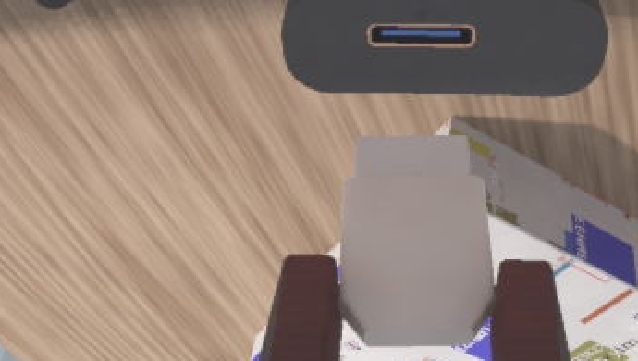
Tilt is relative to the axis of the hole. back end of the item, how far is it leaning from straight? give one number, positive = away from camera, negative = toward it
+3°

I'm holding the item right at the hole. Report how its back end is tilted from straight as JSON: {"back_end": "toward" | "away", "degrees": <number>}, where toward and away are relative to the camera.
{"back_end": "away", "degrees": 3}

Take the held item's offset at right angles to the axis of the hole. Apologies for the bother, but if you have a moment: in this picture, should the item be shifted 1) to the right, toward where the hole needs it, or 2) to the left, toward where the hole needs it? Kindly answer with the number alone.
1

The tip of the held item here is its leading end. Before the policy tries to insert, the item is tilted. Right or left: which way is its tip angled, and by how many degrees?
Left, 2 degrees

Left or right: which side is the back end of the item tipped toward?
Right

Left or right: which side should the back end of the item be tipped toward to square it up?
Left

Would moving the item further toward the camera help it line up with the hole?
Yes
